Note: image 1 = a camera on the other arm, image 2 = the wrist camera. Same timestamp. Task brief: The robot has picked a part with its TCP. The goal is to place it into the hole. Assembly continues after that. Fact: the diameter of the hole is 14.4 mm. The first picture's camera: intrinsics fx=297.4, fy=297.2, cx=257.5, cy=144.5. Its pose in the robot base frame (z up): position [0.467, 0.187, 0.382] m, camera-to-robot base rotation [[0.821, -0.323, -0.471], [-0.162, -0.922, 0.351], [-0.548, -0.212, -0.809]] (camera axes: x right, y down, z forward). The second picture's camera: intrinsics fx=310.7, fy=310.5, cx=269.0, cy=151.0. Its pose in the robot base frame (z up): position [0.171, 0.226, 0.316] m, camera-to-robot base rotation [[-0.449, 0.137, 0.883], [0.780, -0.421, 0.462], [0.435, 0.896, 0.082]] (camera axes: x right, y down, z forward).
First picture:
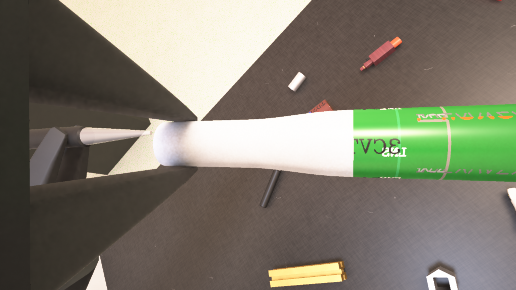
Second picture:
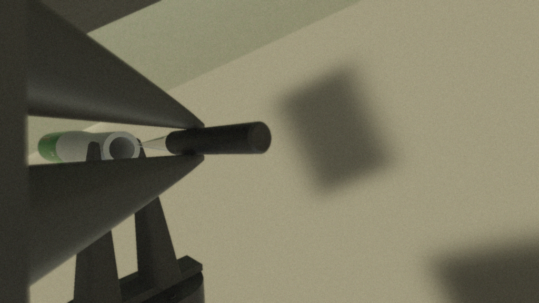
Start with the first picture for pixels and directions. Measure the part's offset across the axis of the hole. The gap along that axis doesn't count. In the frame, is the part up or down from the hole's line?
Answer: It's up from the line in the frame.
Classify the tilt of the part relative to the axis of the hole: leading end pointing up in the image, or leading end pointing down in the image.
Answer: Up
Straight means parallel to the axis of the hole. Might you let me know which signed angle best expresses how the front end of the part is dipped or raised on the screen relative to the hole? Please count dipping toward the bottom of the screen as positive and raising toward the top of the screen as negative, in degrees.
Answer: -1.8°
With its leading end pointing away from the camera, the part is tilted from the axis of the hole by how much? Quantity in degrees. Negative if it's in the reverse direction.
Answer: -1.8
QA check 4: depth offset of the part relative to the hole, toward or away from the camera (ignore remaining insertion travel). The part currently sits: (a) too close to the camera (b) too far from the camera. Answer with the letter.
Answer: b
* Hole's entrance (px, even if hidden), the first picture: (166, 143)
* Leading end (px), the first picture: (151, 132)
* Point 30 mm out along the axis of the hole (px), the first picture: (115, 144)
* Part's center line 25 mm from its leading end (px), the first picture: (110, 134)
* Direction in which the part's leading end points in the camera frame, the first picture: [0.94, -0.03, -0.33]
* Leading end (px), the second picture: (139, 145)
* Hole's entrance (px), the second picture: (122, 149)
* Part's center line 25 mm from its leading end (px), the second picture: (159, 143)
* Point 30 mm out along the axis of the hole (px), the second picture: (147, 149)
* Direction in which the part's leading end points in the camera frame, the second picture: [-0.71, 0.01, 0.70]
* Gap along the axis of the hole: 0.0099 m
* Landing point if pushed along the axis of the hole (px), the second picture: (131, 145)
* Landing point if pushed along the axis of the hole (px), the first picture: (168, 132)
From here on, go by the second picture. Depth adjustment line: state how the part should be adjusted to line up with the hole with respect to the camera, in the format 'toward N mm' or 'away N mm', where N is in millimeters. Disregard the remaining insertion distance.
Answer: toward 5.1 mm
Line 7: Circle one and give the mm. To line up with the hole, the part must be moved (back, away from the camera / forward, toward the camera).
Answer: Forward, toward the camera, 5.1 mm
